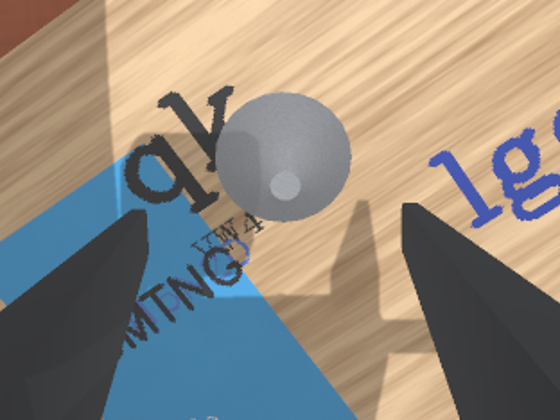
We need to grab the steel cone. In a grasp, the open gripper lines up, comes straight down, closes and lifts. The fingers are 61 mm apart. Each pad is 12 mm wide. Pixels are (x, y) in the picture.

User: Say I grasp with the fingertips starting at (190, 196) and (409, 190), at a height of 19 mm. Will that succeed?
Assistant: No.
